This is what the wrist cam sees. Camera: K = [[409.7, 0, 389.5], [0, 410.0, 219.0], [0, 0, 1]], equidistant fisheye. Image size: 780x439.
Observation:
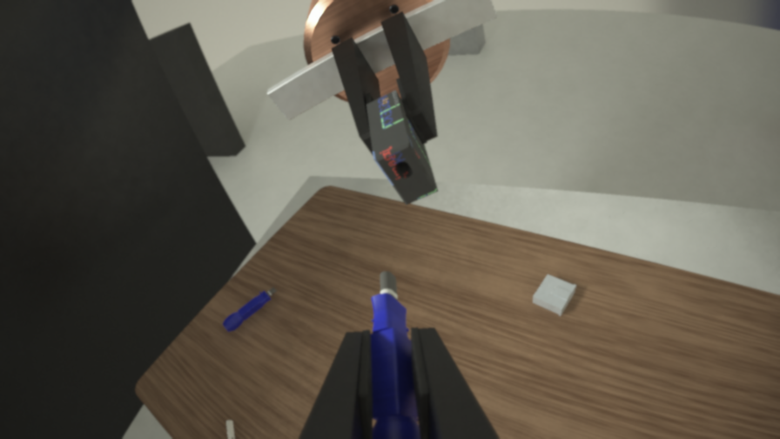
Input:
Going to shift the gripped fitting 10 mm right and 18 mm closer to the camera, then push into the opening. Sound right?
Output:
No. Swing the gripped fitting's back end 4° right, pivoting on its tip. Then make that move, and push it straight in.
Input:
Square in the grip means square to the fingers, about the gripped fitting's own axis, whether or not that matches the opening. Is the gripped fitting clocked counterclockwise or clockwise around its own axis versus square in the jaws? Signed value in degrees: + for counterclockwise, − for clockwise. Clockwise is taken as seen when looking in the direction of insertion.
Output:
27
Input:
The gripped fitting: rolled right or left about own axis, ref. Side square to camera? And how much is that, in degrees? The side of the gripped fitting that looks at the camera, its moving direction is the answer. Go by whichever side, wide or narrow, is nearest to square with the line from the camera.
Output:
Left, 27°
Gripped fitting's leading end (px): [388, 276]
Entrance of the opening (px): [403, 169]
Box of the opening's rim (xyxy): [394, 161, 412, 178]
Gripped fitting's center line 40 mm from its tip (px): [395, 406]
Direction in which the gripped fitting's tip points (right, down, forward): [-0.05, -0.75, 0.66]
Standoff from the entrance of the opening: 26 mm
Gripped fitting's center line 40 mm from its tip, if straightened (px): [405, 403]
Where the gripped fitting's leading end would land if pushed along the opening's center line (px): [379, 215]
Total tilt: 4°
